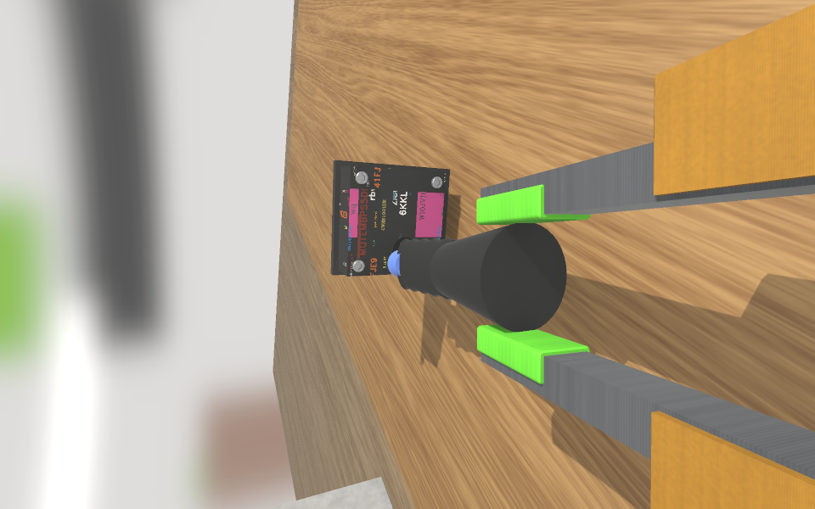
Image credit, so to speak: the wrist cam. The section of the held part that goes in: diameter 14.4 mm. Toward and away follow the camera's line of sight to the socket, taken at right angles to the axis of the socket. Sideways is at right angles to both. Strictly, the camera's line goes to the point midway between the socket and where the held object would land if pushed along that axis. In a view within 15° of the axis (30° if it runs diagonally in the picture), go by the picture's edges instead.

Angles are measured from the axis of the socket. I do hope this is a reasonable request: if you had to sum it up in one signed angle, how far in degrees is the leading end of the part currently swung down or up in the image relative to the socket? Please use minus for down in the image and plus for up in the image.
-8°

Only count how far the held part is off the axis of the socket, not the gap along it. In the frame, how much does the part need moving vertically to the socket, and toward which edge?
7.5 mm, toward the top edge

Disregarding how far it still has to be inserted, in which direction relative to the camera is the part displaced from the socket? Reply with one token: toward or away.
toward

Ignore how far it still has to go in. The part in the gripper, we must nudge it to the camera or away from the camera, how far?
Away from the camera, 1.8 mm.

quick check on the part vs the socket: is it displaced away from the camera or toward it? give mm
toward the camera, 1.8 mm

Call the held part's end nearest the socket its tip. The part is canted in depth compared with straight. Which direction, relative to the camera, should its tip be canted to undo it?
Toward the camera

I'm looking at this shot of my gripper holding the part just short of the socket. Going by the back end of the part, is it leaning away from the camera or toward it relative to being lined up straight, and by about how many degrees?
Toward the camera, 4°

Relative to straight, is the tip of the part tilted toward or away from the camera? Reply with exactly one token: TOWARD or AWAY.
AWAY
